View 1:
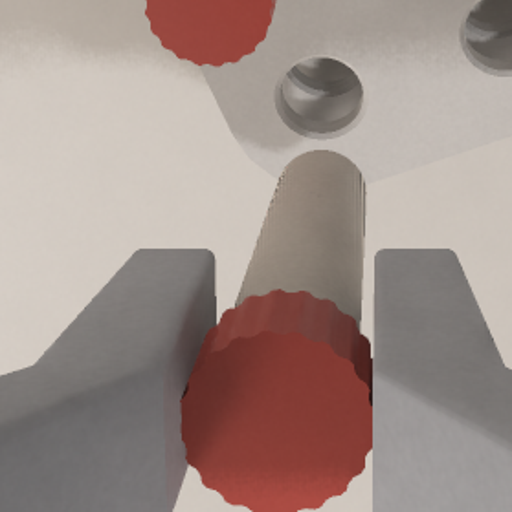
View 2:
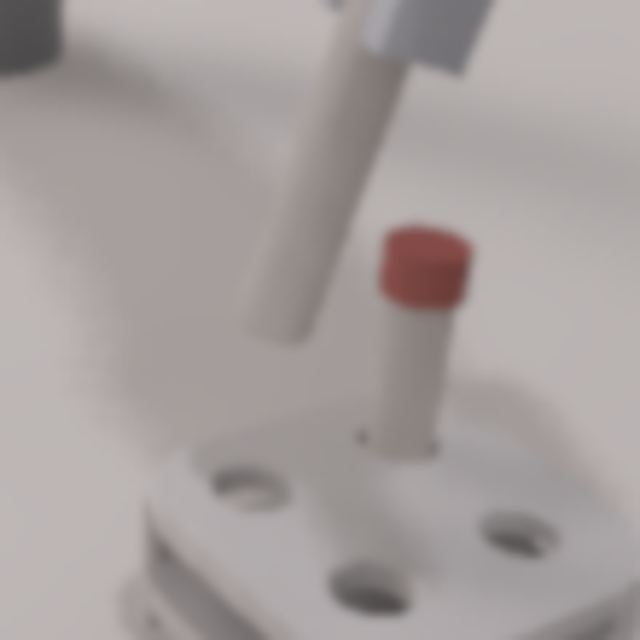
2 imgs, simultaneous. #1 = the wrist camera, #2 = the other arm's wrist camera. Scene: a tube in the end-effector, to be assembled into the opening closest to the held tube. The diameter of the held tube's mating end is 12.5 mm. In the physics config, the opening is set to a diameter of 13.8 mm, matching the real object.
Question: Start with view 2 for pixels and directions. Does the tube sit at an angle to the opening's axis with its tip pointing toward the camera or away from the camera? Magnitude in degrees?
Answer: Toward, 5°
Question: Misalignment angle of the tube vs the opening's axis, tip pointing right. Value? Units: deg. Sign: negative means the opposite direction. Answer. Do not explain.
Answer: -14
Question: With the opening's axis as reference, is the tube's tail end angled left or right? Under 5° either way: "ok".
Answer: Right
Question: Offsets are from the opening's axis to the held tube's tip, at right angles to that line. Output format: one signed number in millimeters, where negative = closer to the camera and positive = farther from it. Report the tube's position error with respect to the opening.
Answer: -1.4
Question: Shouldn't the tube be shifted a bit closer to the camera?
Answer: No
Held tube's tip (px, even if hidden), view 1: (321, 191)
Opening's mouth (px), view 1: (321, 97)
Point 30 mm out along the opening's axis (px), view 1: (311, 187)
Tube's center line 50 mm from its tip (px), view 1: (295, 327)
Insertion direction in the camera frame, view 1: [0.00, -0.40, 0.92]
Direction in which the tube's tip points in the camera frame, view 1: [0.00, -0.16, 0.99]
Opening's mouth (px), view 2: (255, 486)
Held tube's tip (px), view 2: (271, 327)
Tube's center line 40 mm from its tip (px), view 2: (356, 94)
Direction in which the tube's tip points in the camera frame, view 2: [-0.29, 0.80, 0.53]
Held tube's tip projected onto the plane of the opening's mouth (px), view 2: (255, 491)
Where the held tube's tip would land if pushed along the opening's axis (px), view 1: (330, 99)
